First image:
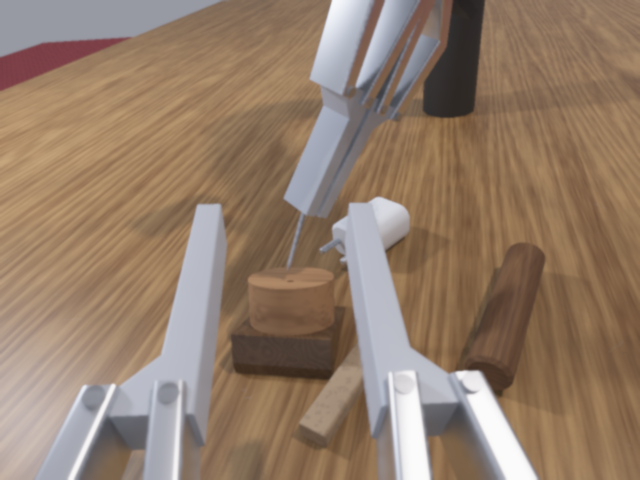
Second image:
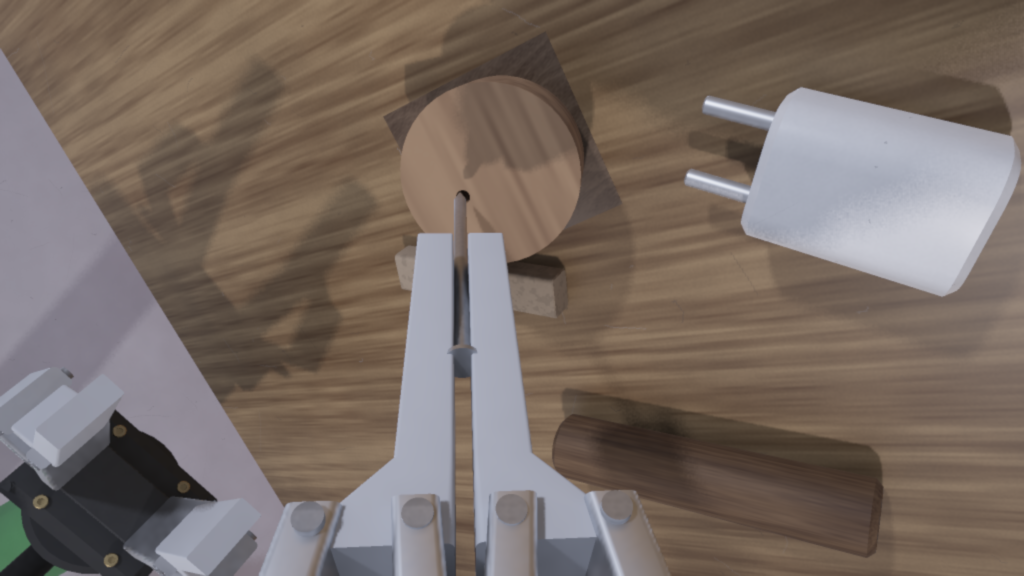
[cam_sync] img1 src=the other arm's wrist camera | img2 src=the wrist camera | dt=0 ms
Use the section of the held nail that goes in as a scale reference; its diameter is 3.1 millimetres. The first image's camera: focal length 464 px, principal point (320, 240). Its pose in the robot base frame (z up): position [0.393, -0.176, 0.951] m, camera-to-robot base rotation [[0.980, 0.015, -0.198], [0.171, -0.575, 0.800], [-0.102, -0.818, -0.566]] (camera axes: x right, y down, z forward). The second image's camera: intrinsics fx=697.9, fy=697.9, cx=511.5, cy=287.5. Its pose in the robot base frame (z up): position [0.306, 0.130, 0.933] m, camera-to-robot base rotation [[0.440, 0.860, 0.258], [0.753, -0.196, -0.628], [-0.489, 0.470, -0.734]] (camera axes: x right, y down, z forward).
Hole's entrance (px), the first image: (290, 281)
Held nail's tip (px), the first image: (287, 272)
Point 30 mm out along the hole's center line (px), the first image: (288, 226)
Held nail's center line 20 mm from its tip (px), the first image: (297, 237)
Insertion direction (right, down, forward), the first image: [0.02, 0.98, 0.18]
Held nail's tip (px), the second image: (459, 193)
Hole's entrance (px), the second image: (463, 197)
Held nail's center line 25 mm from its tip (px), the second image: (460, 240)
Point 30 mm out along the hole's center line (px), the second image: (437, 227)
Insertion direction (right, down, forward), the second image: [0.13, -0.35, 0.93]
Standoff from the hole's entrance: 5 mm
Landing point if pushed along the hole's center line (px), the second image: (463, 189)
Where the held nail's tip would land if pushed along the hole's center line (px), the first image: (287, 280)
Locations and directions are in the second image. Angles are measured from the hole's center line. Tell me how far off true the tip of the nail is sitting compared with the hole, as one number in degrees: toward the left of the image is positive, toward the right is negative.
11.2°
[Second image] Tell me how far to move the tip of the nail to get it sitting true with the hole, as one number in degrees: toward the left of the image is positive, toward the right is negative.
-11.2°
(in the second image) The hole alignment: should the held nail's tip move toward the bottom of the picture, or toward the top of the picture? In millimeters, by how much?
Down, 2 mm
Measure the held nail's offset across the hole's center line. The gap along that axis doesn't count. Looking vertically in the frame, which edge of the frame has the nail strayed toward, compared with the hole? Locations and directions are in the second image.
The top edge
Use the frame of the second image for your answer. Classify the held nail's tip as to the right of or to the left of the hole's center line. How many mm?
0 mm
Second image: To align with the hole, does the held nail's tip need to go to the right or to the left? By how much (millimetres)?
0 mm
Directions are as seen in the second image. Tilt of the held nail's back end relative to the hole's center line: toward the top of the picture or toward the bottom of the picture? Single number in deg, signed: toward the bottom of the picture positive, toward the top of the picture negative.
12.7
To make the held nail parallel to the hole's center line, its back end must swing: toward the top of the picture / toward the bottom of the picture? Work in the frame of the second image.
Up
